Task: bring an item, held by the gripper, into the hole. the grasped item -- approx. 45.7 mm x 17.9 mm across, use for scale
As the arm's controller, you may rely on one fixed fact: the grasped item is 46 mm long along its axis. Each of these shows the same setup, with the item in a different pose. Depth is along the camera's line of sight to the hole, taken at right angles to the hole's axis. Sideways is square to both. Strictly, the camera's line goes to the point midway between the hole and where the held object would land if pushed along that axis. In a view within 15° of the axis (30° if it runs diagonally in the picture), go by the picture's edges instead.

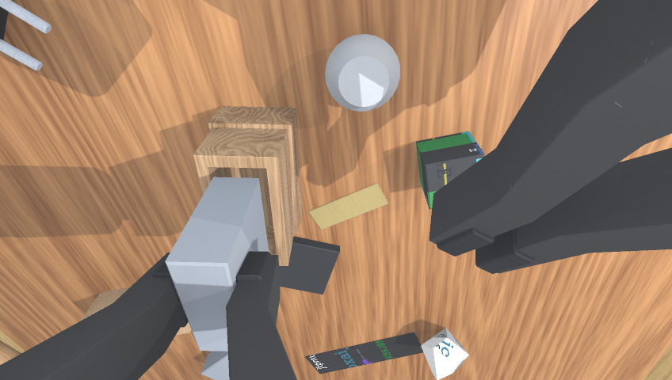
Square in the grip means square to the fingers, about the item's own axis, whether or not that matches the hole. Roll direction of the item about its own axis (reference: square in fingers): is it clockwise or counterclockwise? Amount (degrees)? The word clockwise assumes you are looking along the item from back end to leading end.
0°
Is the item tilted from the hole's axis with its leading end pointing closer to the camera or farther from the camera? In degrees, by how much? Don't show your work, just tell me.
0°
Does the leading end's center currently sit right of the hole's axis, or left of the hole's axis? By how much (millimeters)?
0.0 mm
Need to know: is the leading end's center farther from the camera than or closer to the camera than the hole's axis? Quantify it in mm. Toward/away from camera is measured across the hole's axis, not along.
0.0 mm
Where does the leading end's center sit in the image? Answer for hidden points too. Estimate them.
[244, 221]
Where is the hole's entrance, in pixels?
[245, 217]
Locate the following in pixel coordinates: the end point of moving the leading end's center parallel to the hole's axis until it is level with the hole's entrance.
[245, 217]

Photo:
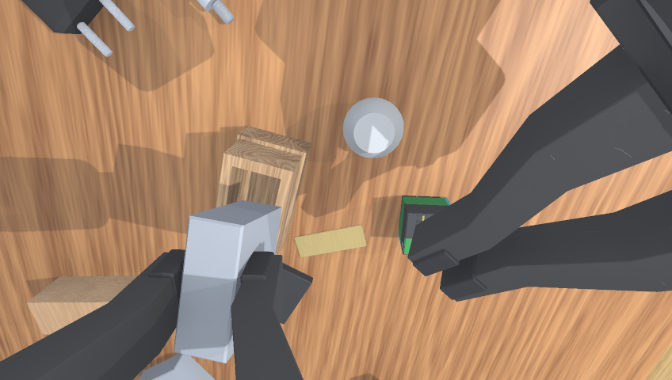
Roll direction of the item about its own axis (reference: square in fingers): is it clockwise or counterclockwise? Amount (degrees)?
clockwise, 8°
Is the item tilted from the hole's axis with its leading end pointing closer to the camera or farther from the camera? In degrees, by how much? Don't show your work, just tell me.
farther, 15°
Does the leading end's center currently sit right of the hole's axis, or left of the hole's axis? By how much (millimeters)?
right, 10.7 mm
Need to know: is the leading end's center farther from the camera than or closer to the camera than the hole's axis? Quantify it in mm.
farther, 1.5 mm
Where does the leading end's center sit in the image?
[255, 253]
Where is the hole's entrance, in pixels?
[248, 219]
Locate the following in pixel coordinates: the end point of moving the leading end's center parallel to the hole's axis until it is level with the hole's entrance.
[266, 231]

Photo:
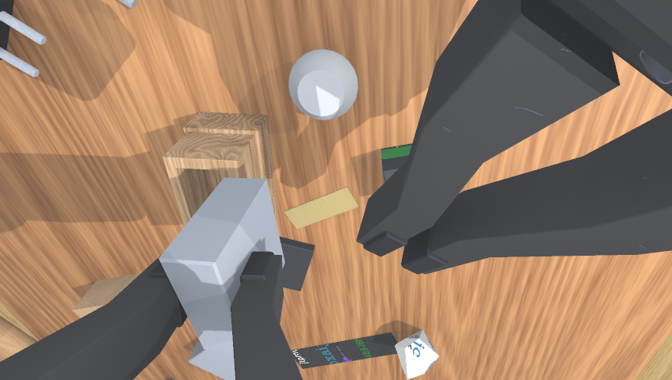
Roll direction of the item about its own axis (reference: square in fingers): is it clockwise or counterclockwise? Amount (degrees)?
counterclockwise, 5°
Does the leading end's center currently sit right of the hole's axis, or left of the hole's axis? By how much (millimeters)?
right, 18.9 mm
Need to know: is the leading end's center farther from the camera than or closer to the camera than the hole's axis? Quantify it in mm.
closer, 18.9 mm
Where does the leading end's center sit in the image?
[257, 222]
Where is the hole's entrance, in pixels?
[213, 214]
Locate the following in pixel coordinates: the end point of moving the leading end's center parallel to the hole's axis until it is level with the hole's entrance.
[264, 205]

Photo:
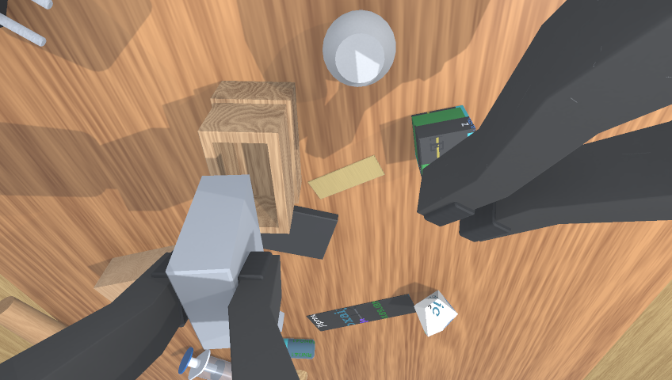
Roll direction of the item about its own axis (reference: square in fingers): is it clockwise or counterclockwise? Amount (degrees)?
0°
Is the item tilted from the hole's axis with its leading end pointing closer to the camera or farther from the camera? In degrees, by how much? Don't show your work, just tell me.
farther, 3°
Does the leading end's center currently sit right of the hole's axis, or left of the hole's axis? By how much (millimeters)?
left, 1.4 mm
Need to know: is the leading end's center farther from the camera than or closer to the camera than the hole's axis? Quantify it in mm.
farther, 0.8 mm
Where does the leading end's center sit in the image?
[236, 216]
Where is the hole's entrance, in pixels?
[248, 189]
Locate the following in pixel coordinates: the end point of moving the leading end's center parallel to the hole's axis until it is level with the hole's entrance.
[245, 189]

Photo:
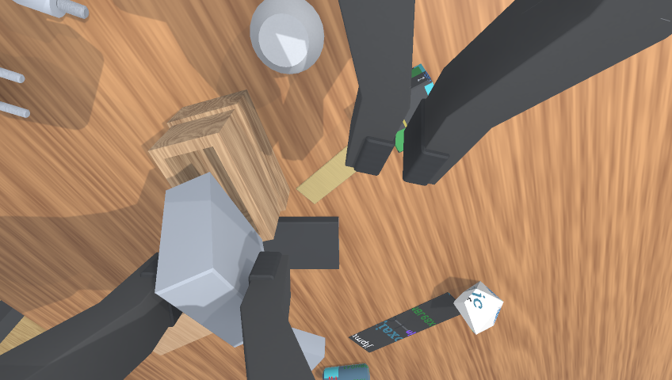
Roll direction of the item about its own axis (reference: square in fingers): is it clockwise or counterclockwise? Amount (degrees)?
counterclockwise, 18°
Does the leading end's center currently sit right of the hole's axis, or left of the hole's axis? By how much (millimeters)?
right, 4.5 mm
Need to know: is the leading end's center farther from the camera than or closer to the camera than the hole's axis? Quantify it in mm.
closer, 5.5 mm
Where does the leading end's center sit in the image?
[219, 216]
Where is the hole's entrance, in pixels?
[215, 199]
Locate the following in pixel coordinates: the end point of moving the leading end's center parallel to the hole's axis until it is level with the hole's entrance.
[229, 195]

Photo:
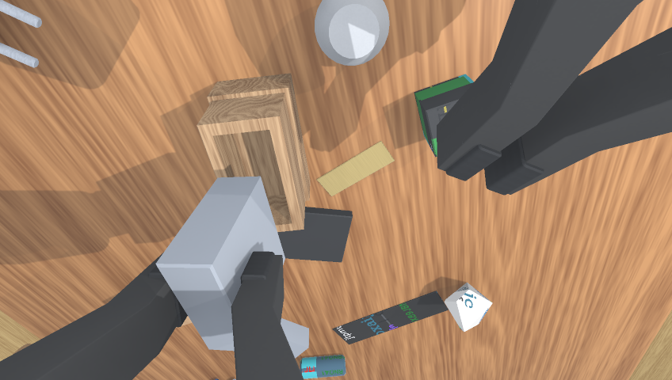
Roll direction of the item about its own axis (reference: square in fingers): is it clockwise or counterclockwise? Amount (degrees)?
counterclockwise, 8°
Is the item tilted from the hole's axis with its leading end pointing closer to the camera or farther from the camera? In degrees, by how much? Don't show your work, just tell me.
closer, 3°
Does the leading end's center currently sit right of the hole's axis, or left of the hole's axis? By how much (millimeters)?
right, 2.9 mm
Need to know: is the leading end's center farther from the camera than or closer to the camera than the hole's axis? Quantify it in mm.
farther, 8.9 mm
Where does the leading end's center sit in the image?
[254, 220]
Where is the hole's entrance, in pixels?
[256, 184]
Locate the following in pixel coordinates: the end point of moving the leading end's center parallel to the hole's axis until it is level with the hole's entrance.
[259, 200]

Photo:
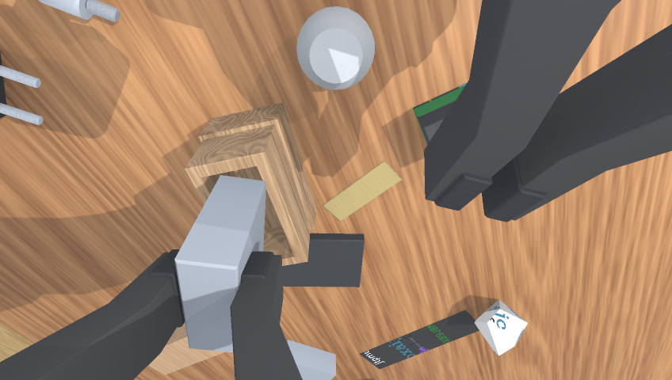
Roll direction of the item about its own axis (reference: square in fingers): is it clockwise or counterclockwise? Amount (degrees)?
clockwise, 8°
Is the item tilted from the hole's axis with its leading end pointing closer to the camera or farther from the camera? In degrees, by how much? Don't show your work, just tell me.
closer, 1°
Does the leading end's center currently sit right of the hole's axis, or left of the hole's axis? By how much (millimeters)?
left, 3.2 mm
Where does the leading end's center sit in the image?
[244, 221]
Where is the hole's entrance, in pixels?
[252, 220]
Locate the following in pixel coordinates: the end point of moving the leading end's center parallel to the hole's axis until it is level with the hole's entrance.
[244, 220]
